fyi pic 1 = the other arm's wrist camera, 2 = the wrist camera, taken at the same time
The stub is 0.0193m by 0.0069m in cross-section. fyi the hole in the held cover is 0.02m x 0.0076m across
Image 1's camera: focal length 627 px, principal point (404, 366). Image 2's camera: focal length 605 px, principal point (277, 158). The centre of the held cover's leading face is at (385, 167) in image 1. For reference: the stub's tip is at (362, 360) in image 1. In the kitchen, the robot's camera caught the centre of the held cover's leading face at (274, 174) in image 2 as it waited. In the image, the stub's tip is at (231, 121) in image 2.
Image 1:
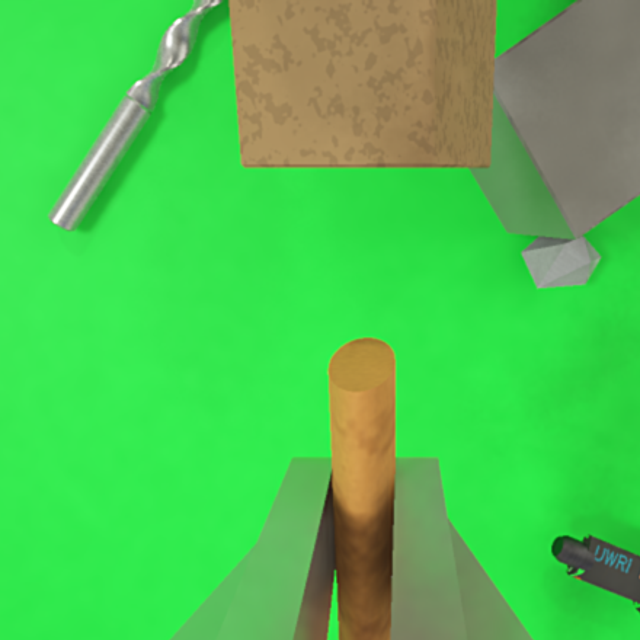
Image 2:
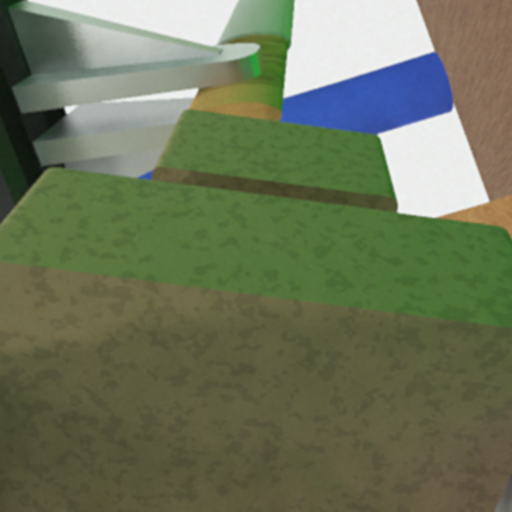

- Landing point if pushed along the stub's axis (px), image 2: (279, 126)
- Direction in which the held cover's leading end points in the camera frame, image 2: [0.04, -0.44, 0.90]
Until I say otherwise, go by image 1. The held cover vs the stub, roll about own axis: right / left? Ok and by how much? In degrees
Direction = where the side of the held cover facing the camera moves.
17° left
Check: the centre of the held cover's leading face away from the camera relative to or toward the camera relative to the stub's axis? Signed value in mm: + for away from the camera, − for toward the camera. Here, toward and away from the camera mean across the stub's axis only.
9
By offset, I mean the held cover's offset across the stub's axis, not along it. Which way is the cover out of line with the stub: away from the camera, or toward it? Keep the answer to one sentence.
It is out of line away from the camera.
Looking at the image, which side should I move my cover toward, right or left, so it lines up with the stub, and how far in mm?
Left, 3 mm
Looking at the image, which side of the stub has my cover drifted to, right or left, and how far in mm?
Right, 3 mm
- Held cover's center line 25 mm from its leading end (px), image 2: (265, 270)
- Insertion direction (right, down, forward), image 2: [0.04, -0.44, 0.90]
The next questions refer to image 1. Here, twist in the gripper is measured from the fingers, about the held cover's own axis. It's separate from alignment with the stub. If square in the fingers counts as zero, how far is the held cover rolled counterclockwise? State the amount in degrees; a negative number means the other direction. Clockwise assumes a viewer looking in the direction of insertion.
-8
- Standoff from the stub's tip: 19 mm
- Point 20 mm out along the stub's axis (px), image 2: (216, 170)
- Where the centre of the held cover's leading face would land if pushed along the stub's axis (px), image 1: (386, 339)
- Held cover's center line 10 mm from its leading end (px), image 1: (384, 67)
